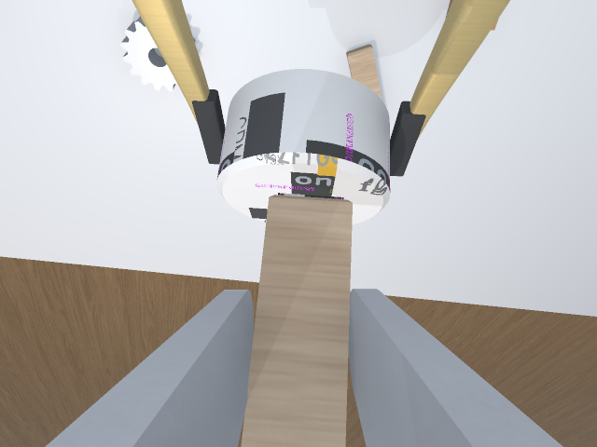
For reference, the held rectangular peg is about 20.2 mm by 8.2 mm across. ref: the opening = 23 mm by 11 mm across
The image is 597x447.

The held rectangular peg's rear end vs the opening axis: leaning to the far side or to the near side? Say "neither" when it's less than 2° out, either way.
neither
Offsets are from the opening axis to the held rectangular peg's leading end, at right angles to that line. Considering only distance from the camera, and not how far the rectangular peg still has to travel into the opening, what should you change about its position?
Move it farther from the camera
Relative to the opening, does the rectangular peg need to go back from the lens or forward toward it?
Back from the lens, 38 mm.
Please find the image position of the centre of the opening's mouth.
(310, 201)
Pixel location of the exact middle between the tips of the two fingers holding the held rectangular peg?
(300, 325)
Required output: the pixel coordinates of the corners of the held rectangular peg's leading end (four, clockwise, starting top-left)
(274, 194), (347, 199), (344, 208), (276, 203)
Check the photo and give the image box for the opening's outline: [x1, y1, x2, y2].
[277, 192, 344, 209]
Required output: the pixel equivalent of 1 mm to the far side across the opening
1.1
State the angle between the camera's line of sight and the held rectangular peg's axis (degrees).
66.7°
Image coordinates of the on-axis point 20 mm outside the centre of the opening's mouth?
(306, 255)
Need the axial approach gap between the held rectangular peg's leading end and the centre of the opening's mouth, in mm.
16 mm
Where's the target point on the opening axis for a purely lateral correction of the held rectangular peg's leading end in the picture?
(307, 245)
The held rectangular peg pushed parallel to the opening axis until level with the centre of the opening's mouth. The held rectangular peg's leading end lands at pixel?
(314, 145)
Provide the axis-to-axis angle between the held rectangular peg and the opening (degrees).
0.0°
